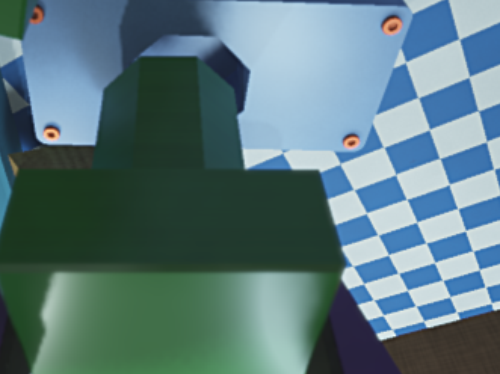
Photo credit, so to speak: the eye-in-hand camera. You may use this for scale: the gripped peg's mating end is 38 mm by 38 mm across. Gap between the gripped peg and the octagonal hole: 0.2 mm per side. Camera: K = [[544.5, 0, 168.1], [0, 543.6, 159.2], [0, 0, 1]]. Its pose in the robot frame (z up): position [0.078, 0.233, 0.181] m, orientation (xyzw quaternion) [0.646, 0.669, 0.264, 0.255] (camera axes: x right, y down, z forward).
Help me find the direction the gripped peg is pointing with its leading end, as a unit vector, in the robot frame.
[0.00, 0.00, -1.00]
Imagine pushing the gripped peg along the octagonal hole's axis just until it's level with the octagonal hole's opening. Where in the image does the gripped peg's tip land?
(168, 87)
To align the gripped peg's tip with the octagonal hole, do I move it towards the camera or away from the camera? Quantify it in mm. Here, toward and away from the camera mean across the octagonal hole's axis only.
away, 0.9 mm
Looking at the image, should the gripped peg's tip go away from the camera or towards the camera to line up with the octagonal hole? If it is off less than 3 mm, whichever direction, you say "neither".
neither
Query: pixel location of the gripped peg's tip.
(168, 110)
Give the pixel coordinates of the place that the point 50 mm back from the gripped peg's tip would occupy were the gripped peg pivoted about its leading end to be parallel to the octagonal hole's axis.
(168, 241)
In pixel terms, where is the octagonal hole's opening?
(187, 89)
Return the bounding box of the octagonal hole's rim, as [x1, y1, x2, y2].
[126, 35, 249, 136]
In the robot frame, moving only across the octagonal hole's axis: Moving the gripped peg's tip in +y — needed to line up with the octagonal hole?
yes
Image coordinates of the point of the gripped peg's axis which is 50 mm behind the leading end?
(168, 241)
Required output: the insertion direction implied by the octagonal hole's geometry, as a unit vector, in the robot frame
[0.00, 0.00, -1.00]
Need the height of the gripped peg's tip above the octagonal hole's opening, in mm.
11.5 mm
